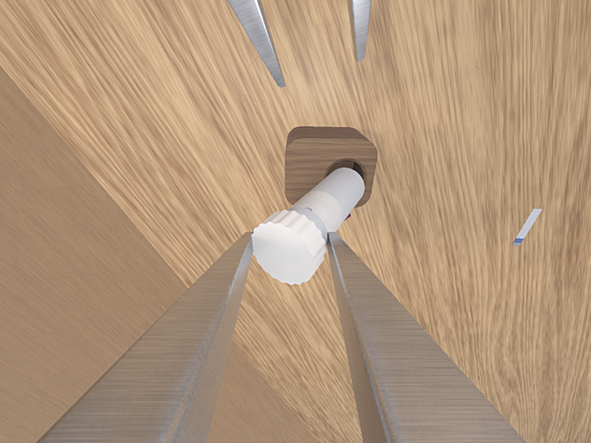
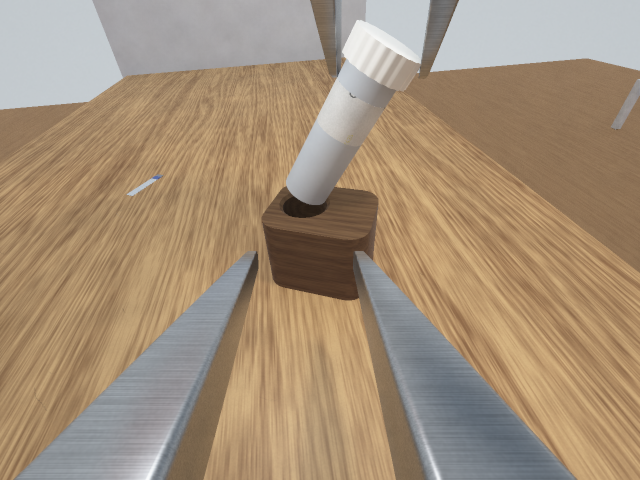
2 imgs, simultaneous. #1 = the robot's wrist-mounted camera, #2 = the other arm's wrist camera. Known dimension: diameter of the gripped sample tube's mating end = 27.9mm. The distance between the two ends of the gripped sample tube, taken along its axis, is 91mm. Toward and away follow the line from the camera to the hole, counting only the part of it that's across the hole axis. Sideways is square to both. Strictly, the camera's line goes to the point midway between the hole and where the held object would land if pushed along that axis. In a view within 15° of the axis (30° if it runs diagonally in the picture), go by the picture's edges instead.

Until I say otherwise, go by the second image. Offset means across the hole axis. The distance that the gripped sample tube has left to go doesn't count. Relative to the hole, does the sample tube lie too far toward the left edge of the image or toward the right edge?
It lies too far toward the right edge.

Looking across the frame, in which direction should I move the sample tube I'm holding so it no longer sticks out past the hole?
To the left.

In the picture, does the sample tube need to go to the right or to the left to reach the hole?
It needs to go to the left.

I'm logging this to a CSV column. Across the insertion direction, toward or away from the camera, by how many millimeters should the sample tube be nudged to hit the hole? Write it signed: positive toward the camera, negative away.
1

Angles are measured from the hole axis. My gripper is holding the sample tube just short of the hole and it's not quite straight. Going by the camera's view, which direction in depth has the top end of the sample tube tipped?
Toward the camera

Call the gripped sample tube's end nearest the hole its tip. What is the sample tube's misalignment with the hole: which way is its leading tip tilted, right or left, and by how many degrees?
Left, 28 degrees
